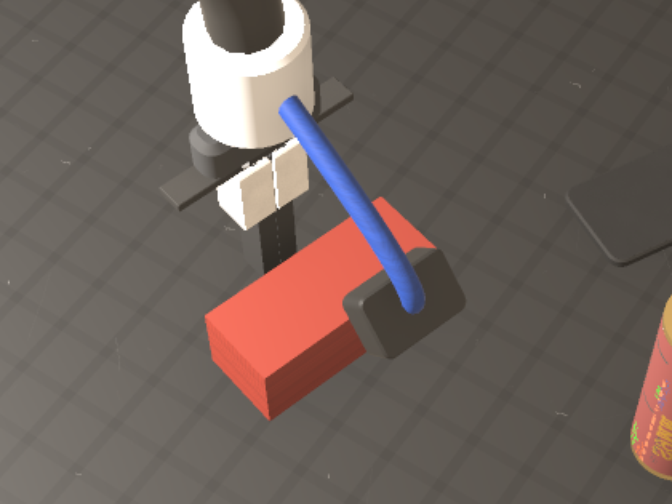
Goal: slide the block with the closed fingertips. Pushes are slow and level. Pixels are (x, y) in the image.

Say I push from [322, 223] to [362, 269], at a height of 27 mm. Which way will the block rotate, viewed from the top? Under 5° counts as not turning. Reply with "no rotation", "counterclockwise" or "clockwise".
clockwise
